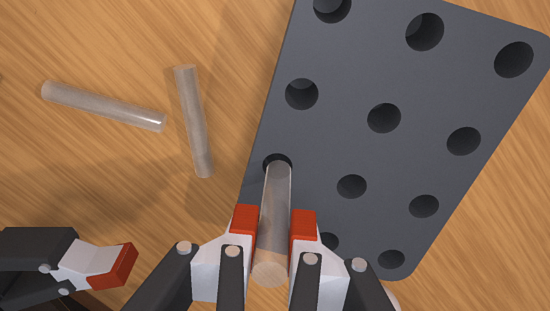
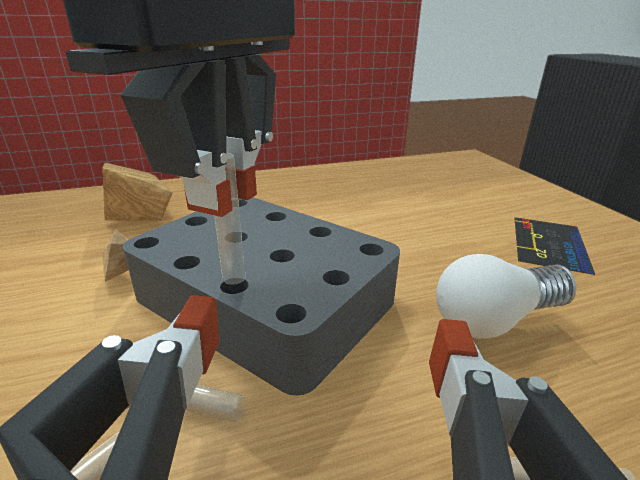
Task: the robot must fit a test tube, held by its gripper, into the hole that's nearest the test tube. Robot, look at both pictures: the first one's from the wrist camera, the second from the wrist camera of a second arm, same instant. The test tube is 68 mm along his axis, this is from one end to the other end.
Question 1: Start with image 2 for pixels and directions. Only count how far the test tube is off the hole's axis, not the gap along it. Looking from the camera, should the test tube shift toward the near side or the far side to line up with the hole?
Near side
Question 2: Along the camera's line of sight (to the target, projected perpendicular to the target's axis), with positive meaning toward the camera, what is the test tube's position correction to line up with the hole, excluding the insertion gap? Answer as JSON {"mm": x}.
{"mm": 1.0}
